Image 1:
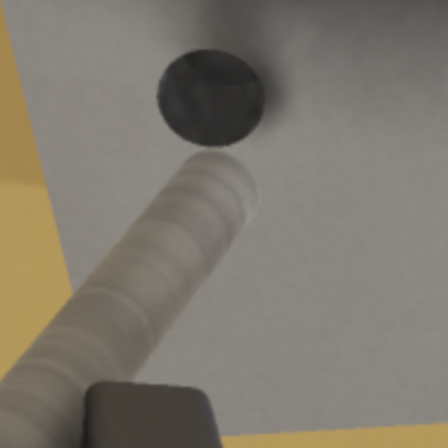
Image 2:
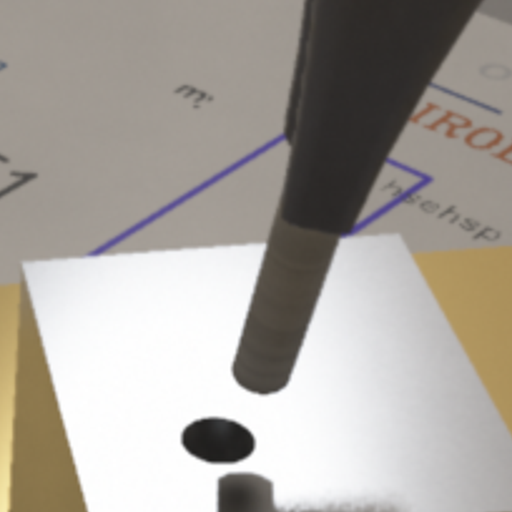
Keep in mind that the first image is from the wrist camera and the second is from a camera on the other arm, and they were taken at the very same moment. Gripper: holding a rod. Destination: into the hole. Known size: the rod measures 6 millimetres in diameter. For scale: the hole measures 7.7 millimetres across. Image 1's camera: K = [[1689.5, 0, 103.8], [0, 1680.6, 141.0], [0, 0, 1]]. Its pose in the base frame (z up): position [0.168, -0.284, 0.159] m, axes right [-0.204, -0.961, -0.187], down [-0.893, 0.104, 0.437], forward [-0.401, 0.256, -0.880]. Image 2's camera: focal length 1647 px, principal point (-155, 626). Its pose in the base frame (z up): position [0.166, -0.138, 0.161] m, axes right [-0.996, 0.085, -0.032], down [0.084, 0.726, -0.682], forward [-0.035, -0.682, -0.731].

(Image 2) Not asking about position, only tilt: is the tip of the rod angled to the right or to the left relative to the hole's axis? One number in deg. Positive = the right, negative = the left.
-4
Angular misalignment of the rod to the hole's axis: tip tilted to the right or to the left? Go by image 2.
Left
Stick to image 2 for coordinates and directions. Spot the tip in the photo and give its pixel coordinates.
(260, 371)
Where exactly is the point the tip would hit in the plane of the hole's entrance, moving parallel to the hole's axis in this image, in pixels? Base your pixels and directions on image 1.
(232, 140)
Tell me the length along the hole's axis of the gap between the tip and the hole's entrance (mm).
8 mm
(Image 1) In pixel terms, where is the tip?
(218, 189)
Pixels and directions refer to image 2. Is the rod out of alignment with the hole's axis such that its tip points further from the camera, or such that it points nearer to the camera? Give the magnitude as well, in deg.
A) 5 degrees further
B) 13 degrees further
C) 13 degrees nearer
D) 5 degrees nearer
B
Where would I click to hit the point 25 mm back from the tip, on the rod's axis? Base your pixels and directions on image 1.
(56, 395)
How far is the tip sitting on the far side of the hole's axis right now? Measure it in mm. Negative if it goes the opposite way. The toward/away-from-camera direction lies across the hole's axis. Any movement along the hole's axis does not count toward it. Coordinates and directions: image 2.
+2
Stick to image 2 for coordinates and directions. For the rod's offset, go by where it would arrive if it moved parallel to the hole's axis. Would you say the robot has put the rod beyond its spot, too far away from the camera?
Yes
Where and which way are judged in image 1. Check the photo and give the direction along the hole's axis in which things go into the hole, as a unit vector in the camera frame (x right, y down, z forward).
[0.19, -0.44, 0.88]
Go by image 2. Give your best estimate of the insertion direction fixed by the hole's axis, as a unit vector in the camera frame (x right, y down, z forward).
[0.03, 0.68, 0.73]
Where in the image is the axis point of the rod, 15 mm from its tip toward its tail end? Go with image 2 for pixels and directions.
(294, 267)
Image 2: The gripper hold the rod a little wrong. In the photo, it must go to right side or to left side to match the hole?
Left side
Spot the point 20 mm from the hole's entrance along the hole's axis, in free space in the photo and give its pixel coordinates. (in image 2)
(247, 273)
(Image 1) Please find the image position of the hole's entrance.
(210, 98)
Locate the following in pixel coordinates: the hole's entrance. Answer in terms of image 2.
(218, 440)
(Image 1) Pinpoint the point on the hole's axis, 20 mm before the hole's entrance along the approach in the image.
(167, 235)
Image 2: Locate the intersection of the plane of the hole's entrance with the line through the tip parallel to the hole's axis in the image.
(249, 431)
